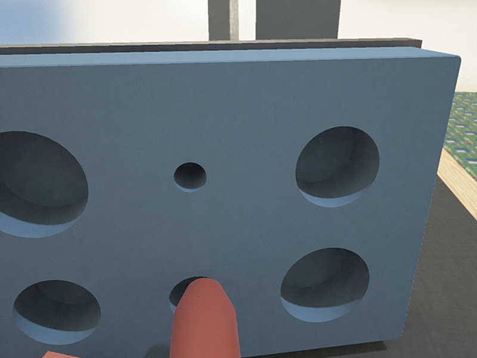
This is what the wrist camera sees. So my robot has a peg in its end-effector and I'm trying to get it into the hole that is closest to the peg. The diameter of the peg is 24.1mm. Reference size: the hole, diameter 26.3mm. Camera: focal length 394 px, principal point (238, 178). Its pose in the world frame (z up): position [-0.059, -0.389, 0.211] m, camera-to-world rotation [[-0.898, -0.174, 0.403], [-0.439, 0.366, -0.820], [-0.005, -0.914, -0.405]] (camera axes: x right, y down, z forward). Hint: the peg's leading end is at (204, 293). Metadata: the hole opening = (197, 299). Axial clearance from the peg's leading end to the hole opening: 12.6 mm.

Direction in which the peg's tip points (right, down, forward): [-0.09, -0.36, 0.93]
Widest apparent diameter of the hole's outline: 57 px
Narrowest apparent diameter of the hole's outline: 44 px
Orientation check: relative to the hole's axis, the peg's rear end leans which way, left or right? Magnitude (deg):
3.2° left
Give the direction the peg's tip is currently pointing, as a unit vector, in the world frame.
[0.52, -0.86, -0.04]
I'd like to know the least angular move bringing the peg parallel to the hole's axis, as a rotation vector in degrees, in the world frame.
[-2, -1, 3]
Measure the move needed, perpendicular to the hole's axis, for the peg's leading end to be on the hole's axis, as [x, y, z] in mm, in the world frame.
[2.5, 1.7, -13.4]
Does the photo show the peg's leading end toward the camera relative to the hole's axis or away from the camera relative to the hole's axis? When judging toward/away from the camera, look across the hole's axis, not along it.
Toward
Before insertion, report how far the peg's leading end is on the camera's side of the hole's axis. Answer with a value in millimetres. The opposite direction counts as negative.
13.4
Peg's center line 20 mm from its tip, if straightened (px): (208, 329)
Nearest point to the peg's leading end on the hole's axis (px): (198, 319)
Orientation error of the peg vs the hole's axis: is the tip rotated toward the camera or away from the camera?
Away
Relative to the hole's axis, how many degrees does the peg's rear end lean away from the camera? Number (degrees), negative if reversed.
-2.5
